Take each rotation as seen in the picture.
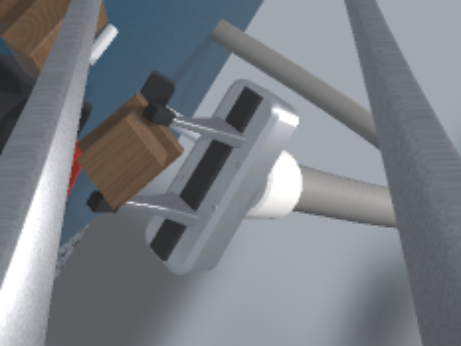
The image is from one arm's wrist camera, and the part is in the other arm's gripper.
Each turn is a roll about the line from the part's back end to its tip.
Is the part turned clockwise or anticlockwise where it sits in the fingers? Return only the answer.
Clockwise

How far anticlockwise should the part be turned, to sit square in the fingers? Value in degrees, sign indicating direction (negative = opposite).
19

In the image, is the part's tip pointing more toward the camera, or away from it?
Toward
